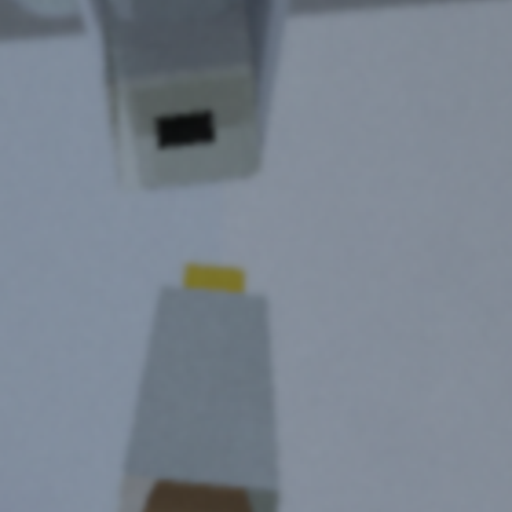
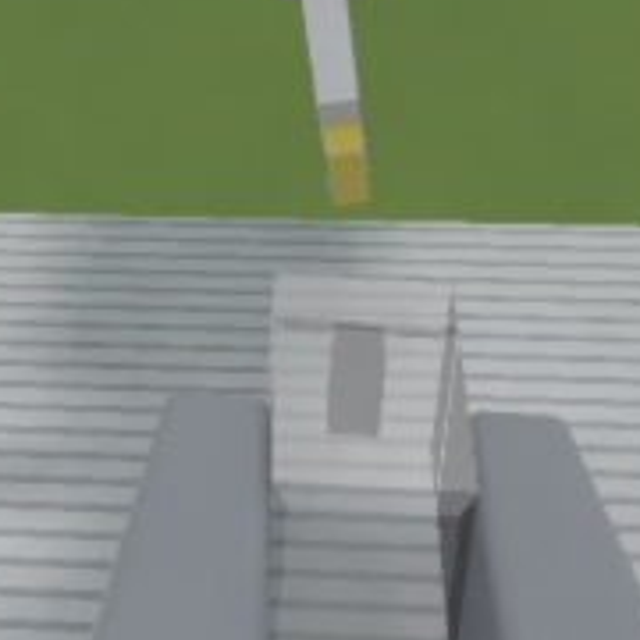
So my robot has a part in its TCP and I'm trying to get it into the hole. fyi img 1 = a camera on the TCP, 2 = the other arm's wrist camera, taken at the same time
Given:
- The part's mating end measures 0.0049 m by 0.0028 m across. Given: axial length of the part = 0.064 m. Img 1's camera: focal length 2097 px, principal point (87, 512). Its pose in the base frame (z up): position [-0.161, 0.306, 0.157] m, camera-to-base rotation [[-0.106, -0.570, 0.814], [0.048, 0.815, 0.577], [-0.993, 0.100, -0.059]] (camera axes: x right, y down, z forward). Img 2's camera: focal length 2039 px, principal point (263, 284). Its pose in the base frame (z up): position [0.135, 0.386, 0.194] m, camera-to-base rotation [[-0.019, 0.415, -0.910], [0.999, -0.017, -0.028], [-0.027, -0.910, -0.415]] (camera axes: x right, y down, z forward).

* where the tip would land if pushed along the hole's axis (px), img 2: (356, 377)
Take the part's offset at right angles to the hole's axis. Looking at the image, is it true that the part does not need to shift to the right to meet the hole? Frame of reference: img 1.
Yes
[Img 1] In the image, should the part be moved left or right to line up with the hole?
Left
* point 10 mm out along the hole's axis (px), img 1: (188, 179)
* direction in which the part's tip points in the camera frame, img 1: [0.08, -0.54, 0.84]
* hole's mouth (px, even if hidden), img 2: (355, 359)
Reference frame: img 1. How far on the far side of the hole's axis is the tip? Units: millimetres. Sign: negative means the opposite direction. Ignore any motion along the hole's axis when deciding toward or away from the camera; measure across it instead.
0.2
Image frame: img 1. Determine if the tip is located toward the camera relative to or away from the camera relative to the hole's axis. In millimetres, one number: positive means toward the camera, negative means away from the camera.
-0.2
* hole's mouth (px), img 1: (185, 129)
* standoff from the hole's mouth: 28.1 mm
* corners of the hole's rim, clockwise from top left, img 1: (153, 116), (212, 109), (216, 142), (158, 149)
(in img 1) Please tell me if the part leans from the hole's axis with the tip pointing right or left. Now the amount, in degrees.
right, 4°
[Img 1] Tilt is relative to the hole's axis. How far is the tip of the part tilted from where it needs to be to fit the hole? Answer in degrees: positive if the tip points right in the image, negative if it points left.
+4°
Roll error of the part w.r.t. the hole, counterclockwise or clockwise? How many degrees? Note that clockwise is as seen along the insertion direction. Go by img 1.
clockwise, 12°
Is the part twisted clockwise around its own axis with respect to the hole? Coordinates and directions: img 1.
yes
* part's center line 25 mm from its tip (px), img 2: (327, 28)
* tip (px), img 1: (213, 280)
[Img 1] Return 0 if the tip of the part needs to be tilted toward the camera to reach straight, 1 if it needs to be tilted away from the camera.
0
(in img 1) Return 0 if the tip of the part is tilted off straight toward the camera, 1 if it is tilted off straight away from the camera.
1
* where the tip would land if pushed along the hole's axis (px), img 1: (200, 130)
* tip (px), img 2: (348, 179)
